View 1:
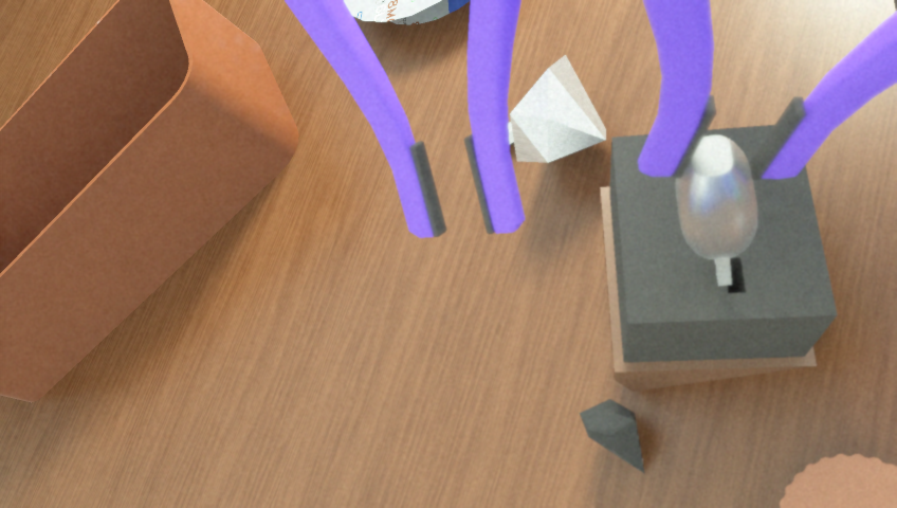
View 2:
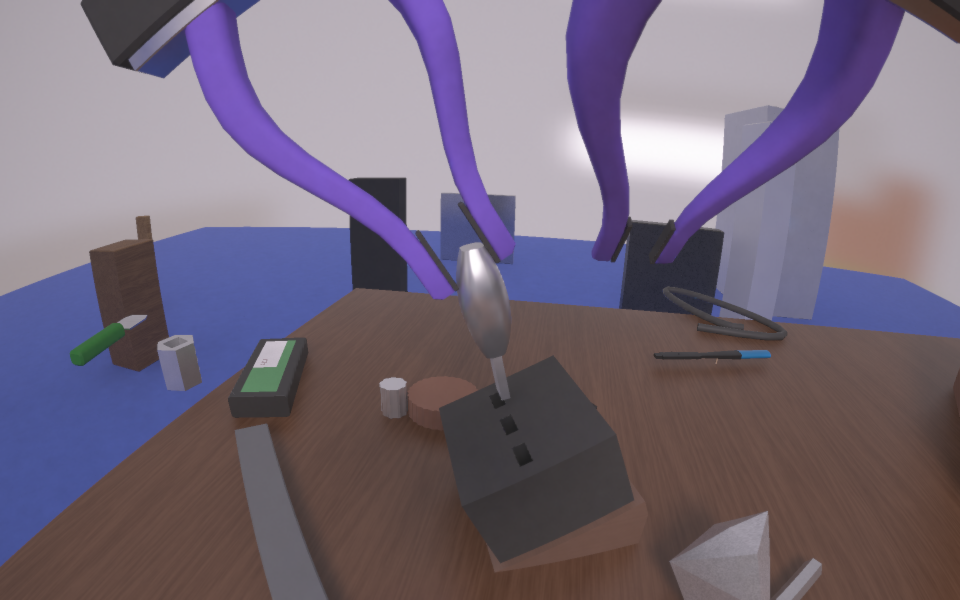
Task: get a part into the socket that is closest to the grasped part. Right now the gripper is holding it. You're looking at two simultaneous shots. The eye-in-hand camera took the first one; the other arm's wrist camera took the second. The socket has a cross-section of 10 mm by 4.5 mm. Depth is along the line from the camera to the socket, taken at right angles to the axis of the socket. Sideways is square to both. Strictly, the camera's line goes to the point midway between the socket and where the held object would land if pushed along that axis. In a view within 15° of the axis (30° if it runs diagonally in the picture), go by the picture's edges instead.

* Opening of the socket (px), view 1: (734,275)
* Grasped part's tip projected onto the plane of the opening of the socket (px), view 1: (721,273)
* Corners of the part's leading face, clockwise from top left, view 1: (714,256), (726,255), (731,284), (718,285)
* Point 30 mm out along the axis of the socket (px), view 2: (467,335)
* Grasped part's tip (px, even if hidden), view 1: (722,270)
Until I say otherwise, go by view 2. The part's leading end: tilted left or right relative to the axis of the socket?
Left
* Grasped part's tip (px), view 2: (503,393)
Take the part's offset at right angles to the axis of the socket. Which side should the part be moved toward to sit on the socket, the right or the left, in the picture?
left
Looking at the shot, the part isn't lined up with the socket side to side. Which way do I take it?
Left
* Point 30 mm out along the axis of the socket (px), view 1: (755,222)
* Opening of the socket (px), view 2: (497,399)
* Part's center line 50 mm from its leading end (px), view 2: (476,268)
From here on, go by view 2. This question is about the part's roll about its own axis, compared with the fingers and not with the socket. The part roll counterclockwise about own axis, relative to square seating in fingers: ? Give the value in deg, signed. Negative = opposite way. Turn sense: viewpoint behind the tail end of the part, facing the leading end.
0
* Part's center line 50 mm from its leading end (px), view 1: (713,175)
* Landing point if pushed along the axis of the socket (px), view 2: (505,397)
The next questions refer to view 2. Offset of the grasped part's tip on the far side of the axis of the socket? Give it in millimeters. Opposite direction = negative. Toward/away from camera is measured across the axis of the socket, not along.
-0.7
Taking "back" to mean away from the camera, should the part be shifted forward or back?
back
